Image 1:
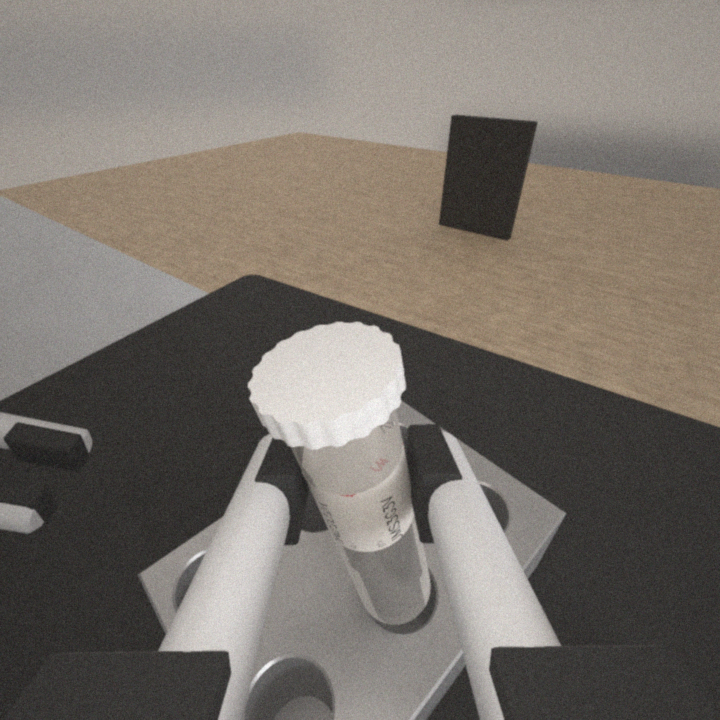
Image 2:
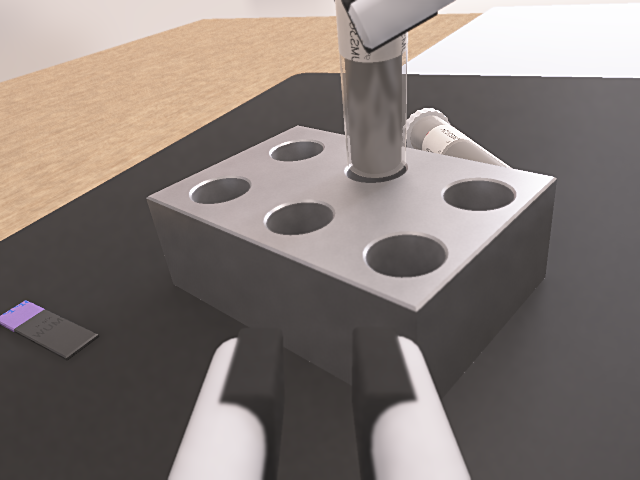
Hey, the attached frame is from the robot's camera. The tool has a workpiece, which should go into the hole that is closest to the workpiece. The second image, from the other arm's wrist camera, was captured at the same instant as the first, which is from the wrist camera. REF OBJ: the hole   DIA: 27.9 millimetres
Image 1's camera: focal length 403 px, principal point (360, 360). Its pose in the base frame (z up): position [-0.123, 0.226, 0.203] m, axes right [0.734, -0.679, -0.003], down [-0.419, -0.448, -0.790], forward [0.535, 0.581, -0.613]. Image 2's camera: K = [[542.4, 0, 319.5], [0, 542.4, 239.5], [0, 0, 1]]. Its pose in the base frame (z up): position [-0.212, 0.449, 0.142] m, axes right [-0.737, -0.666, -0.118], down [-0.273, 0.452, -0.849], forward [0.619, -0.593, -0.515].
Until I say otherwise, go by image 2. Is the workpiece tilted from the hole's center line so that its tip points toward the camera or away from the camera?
Away
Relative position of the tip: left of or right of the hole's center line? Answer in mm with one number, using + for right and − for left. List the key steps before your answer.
Tip at (376, 162), hole at (376, 168)
Gap along the axis ≈ 4.2 mm
Pushed straight in, it lands at (376, 170)
Its miss has a component of 0.8 px right
Scale that way ≈ 2.16 px/mm
Offset = 0.8 / 2.16 = 0.4 mm
=> 0.4
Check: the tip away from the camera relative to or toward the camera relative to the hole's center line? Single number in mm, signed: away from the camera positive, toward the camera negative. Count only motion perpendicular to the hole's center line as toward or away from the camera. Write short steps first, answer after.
Image 2: tip at (376, 162), hole at (376, 168)
Image 1: tip at (394, 585), hole at (399, 590)
Let g be the gap along the axis, d the offset away from image 2's camera, and s the offset to the right in image 2
s ≈ 0.4 mm
In image 2 it looks 3.0 mm out along the axis: 0.91 g + 0.41 d = 3.0
In image 1 it looks -2.1 mm across the axis (right is positive): 1.0 d + 0.07 s = -2.1
Solving: g = 4.3 mm, d = -2.1 mm
=> -2.1
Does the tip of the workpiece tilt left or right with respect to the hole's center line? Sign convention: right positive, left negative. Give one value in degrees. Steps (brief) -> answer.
Tip at (376, 162)
50 mm back along its center line: (373, 57)
If it were straight, that would be at (368, 50)
The difference has a component of 4.1 px right
At about 2.49 px/mm, that's 4.1 / 2.49 = 1.6 mm
Its top leans asin(1.6 / 50) = 2° that way, so its tip points left
=> -2
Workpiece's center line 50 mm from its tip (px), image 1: (371, 514)
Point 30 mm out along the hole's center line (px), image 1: (405, 551)
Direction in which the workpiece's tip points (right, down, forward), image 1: [0.19, 0.77, 0.61]
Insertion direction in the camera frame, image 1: [0.00, 0.79, 0.61]
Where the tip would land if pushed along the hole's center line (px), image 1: (394, 590)
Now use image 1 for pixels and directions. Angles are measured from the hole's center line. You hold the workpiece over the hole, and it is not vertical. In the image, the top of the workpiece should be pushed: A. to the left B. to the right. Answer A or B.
B
